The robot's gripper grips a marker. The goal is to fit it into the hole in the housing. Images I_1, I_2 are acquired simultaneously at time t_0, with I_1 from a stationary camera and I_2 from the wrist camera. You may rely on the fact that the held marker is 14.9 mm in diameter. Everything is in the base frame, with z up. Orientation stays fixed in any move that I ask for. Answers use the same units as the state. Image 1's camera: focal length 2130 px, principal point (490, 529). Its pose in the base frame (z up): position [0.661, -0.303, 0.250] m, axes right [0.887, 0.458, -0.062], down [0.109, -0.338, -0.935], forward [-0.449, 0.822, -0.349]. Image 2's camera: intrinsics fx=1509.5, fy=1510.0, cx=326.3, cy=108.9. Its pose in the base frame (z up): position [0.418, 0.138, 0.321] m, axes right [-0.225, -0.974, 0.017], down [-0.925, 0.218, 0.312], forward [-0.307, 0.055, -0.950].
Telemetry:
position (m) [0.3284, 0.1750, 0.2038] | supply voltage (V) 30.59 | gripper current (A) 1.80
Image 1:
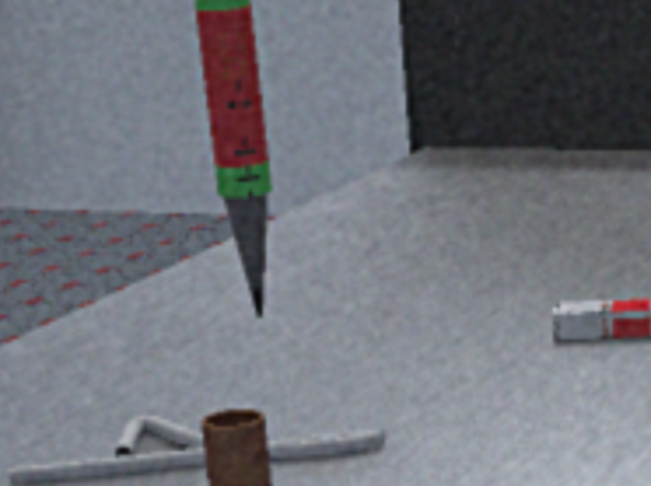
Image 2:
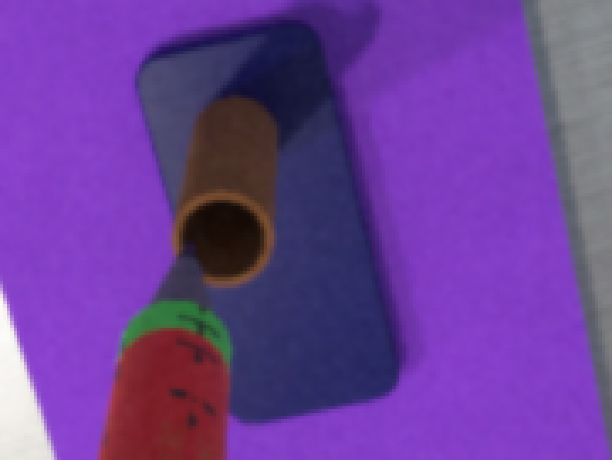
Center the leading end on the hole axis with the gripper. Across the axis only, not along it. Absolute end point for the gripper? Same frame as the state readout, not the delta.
[0.3160, 0.1742, 0.2038]
